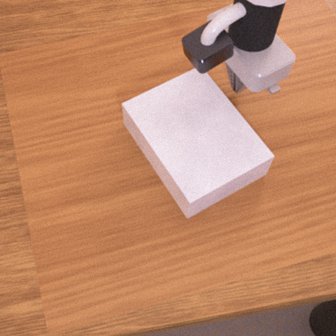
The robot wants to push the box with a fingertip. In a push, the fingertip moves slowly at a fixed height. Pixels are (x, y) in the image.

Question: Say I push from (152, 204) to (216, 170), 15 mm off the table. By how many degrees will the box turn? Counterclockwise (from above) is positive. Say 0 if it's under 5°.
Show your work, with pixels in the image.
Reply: In the image, it goes mostly right.
The center of mass is at (194, 139).
The push's line passes below the center of mass.
Pushing right, below the center of mass, turns it counterclockwise.
Answer: 29
